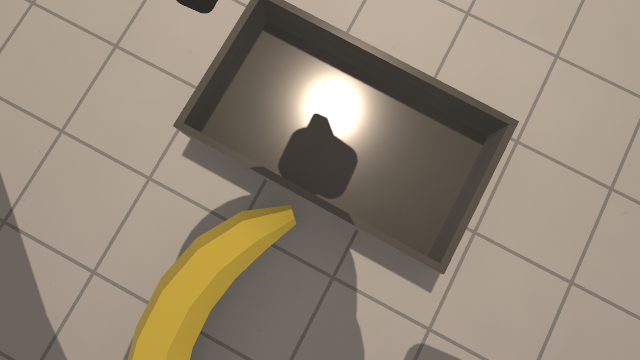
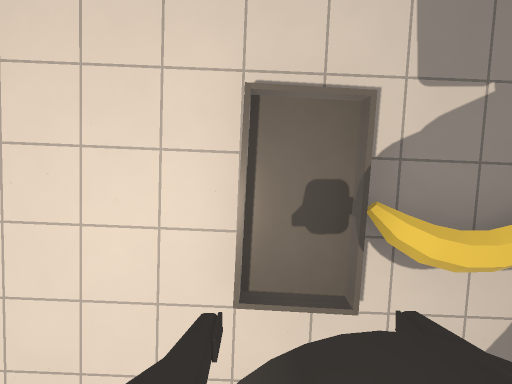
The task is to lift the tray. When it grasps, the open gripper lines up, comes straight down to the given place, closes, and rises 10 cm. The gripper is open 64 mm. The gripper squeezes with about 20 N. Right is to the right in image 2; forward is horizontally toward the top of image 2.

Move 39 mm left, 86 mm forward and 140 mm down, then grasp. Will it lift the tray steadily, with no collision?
Yes

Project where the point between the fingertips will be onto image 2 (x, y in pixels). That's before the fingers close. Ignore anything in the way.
[229, 123]

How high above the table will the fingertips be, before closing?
7 mm
